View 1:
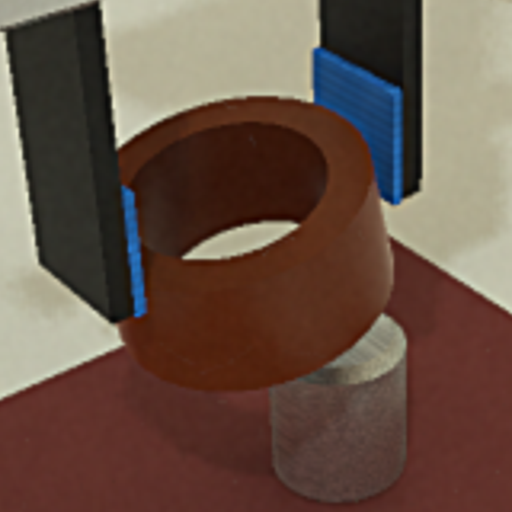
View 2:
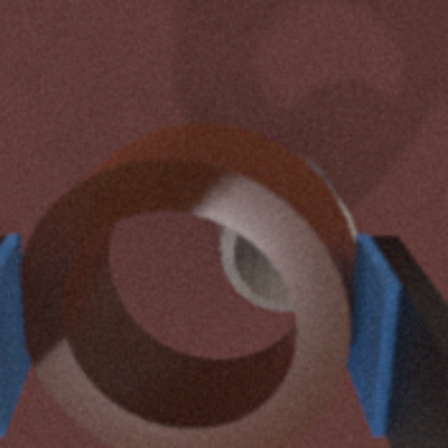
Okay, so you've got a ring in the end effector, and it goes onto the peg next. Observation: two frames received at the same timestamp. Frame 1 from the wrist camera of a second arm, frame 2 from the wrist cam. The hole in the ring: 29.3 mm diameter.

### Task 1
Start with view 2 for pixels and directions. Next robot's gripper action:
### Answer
Tilt the ring's tail end 13° right, pivoting on its leading end. Shift the ring 12.3 mm right and 5.0 mm away from the camera. Then push it straight on.
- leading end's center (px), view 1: [255, 288]
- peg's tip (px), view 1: [336, 332]
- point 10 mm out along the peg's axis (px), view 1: [334, 279]
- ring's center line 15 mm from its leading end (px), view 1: [232, 212]
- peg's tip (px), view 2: [290, 252]
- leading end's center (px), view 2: [209, 267]
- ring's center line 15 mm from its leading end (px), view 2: [184, 310]
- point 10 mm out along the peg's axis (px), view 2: [298, 274]
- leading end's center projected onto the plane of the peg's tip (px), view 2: [207, 238]
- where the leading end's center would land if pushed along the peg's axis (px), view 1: [259, 358]
